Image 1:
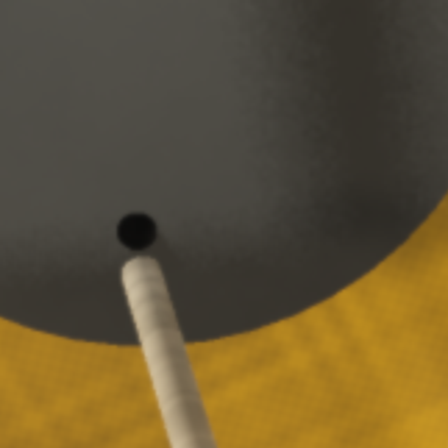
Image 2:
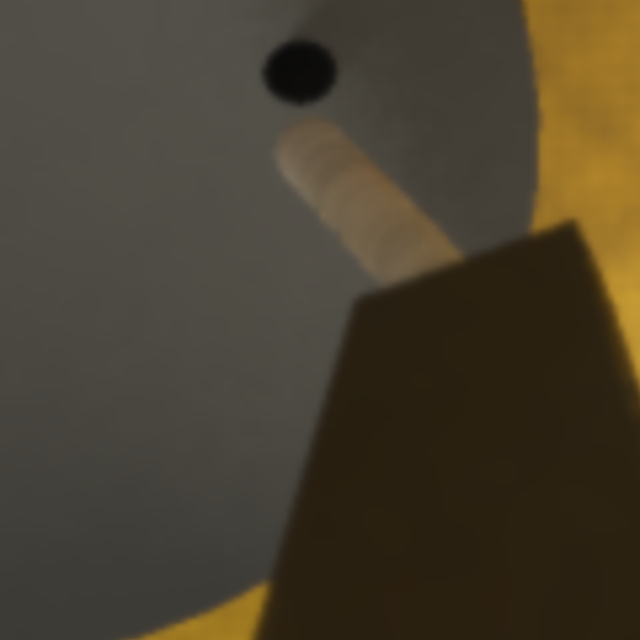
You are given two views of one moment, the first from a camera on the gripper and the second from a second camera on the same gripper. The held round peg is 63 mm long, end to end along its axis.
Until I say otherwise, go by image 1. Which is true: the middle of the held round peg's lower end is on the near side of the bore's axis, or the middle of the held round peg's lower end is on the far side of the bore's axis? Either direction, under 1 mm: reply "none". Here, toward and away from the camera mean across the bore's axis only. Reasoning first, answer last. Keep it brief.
Image 1: tip at (140, 270), bore at (137, 231)
Image 2: tip at (309, 150), bore at (300, 72)
Let g be the gap along the axis, d the offset away from image 1's camera, and s the offset to the right in image 1
s ≈ 0.2 mm
In image 1 it looks 4.2 mm out along the axis: 0.38 g + 0.93 d = 4.2
In image 2 it looks 4.6 mm out along the axis: 0.48 g - 0.27 d - 0.83 s = 4.6
Solving: g = 10.1 mm, d = 0.4 mm
So: none
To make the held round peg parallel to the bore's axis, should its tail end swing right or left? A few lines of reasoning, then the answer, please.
Tip at (140, 270)
20 mm back along its center line: (180, 400)
If it were straight, that would be at (144, 353)
The difference has a component of 34.3 px right
At about 10.3 px/mm, that's 34.3 / 10.3 = 3.3 mm
Its tail end leans asin(3.3 / 20) = 9° that way, so its tip points left
So: left
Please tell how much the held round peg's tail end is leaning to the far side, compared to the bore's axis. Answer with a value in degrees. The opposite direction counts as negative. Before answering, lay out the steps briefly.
Tip at (140, 270)
20 mm back along its center line: (180, 400)
If it were straight, that would be at (144, 353)
The difference has a component of 53.5 px to the far side
At about 9.17 px/mm, that's 53.5 / 9.17 = 5.8 mm
Its tail end leans asin(5.8 / 20) = 17° that way, so its tip points to the near side
So: +17
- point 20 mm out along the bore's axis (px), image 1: (140, 305)
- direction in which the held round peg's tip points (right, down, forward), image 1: [-0.24, -0.65, 0.72]
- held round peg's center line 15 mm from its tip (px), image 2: (374, 219)
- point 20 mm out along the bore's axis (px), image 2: (305, 245)
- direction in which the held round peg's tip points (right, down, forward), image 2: [-0.29, -0.16, 0.94]
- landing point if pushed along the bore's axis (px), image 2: (306, 67)
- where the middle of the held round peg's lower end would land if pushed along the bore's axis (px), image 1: (139, 235)
